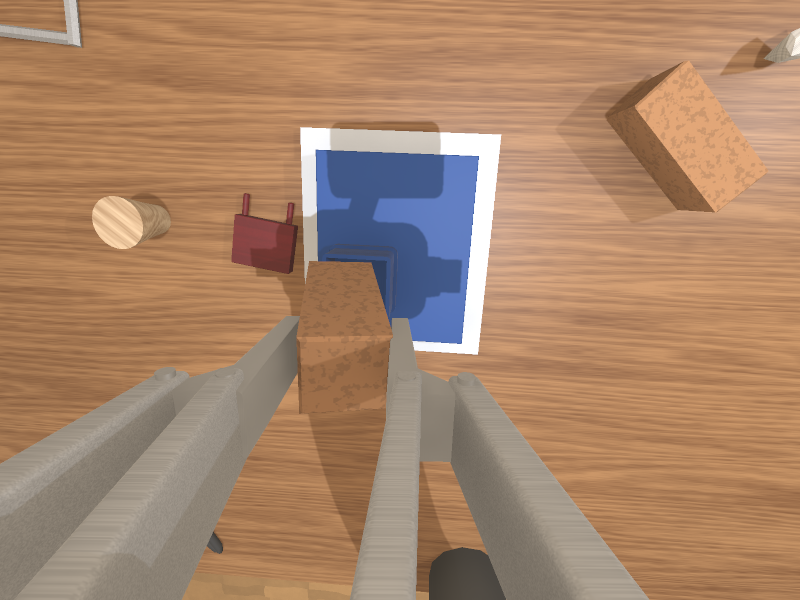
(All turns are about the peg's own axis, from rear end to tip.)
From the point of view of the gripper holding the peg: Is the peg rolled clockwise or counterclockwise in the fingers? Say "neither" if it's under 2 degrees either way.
Clockwise

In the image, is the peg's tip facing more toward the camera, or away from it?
Away

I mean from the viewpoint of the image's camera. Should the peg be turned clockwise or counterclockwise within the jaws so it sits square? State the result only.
Counterclockwise
